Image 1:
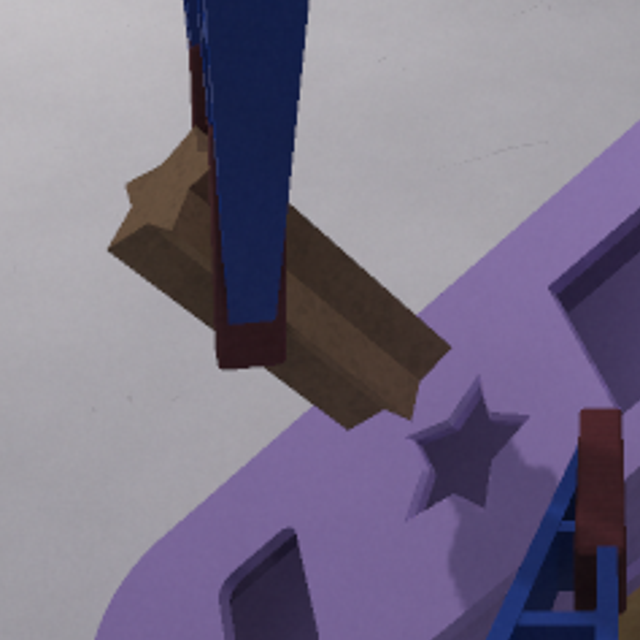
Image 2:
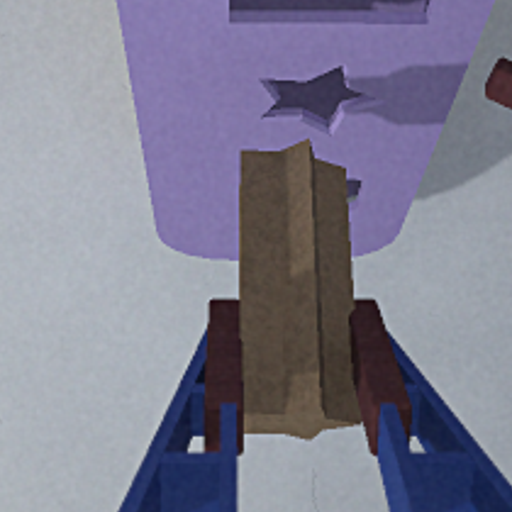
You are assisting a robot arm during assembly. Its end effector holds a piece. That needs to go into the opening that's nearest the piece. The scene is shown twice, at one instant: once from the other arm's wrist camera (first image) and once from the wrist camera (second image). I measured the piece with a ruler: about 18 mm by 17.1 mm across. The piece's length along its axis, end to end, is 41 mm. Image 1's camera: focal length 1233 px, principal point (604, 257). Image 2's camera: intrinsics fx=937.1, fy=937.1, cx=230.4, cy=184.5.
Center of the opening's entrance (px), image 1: (459, 451)
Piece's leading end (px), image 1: (395, 375)
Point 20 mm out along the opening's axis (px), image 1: (360, 382)
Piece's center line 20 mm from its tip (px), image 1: (294, 292)
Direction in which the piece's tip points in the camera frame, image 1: [0.52, 0.57, 0.64]
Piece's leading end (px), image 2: (287, 167)
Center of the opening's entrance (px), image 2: (315, 102)
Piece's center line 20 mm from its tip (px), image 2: (290, 282)
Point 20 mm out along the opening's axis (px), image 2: (320, 210)
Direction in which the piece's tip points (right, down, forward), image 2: [0.00, -0.87, 0.49]
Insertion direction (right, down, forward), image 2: [0.00, -0.90, 0.44]
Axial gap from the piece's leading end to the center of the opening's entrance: 13.1 mm
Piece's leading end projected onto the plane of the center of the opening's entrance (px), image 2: (285, 97)
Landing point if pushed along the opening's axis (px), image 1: (457, 420)
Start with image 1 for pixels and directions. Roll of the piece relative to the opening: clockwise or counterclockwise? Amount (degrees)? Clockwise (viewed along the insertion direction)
0 degrees
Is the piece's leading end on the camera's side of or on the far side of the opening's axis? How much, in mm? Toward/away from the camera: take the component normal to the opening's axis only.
4.4 mm to the far side
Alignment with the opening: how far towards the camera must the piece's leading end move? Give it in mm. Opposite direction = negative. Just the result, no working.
+4.4
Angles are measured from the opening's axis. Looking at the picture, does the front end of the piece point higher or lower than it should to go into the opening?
lower
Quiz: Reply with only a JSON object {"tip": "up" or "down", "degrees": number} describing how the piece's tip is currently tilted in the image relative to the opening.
{"tip": "down", "degrees": 3}
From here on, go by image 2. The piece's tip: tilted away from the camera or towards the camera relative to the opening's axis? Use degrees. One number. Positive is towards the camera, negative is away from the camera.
-3
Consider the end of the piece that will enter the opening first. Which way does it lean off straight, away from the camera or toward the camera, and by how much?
Away from the camera, 3°
